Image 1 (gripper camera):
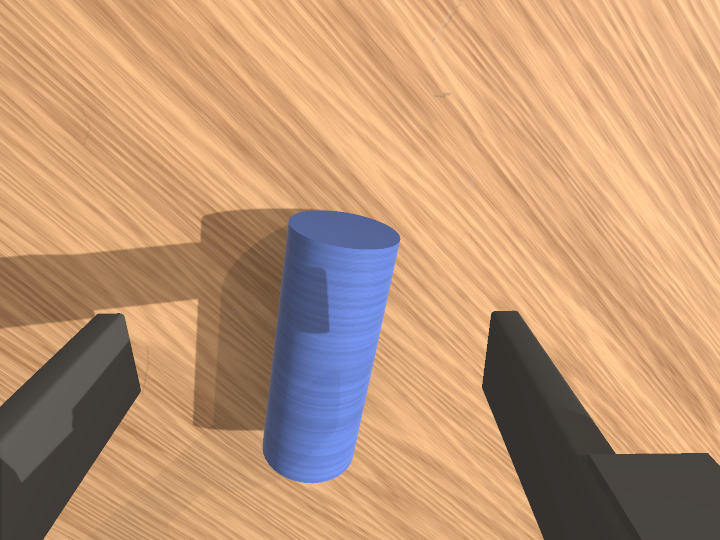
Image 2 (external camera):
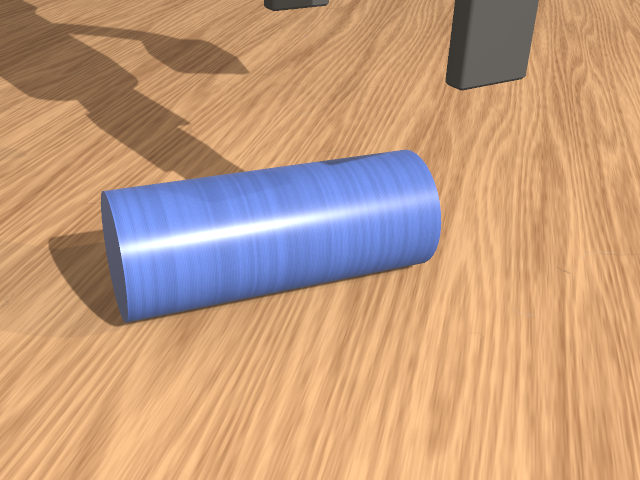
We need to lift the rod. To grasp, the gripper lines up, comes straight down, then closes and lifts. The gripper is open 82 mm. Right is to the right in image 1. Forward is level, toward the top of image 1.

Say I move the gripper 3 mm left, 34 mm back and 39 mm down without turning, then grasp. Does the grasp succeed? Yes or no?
No

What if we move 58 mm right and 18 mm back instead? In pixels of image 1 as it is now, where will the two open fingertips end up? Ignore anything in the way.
(381, 411) and (706, 408)
